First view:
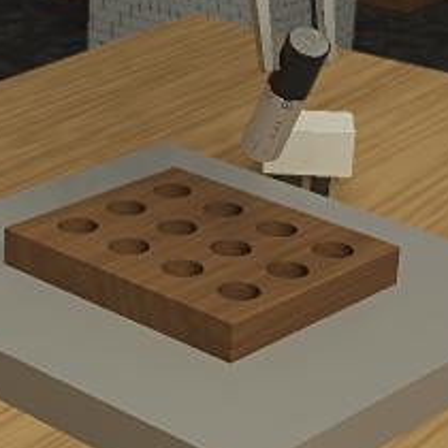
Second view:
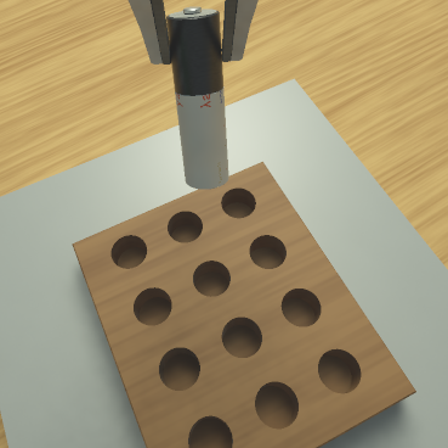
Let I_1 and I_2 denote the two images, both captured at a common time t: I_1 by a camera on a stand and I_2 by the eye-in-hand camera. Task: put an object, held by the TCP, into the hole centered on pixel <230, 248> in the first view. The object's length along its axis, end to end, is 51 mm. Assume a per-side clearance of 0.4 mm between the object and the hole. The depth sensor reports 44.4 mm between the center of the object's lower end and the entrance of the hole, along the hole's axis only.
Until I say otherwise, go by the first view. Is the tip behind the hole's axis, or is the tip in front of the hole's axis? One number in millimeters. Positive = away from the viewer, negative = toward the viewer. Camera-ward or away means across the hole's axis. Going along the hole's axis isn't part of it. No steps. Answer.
-16
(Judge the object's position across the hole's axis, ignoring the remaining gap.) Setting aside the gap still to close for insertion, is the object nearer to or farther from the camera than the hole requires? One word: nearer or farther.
nearer
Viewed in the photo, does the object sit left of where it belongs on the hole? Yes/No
No
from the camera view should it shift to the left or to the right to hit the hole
to the left
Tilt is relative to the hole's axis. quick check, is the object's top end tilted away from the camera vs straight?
no
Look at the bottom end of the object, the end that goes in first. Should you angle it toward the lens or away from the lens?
toward
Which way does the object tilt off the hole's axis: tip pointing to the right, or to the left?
left
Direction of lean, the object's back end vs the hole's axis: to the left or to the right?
right
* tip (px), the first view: [260, 146]
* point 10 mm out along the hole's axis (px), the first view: [232, 222]
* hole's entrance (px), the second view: [211, 278]
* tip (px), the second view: [207, 179]
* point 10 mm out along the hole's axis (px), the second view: [211, 269]
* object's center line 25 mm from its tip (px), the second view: [200, 104]
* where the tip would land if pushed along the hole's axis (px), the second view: [210, 236]
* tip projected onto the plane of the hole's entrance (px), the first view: [253, 268]
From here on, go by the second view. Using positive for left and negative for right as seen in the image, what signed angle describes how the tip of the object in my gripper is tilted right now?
-2°
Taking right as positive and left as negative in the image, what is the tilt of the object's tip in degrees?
2°
